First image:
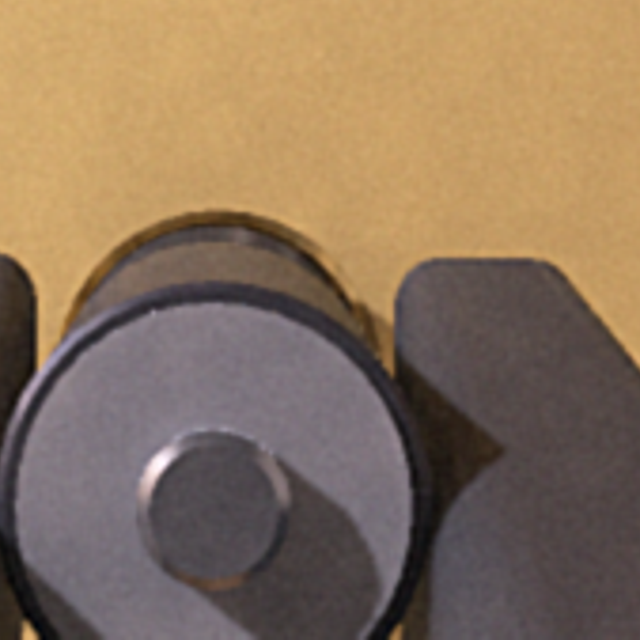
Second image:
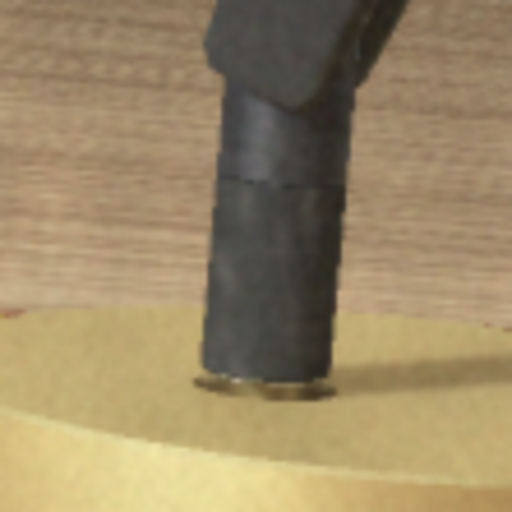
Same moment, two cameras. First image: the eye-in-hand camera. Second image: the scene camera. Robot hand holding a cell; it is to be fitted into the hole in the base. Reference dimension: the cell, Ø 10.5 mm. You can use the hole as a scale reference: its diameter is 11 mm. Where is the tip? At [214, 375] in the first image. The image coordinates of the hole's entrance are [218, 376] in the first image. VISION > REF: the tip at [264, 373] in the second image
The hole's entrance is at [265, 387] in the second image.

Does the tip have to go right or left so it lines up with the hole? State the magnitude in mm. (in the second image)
0 mm
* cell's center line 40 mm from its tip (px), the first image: [213, 488]
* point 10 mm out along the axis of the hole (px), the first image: [218, 398]
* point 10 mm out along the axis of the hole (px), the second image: [276, 265]
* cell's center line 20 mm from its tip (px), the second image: [286, 128]
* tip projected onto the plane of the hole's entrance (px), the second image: [263, 387]
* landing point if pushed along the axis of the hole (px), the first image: [214, 373]
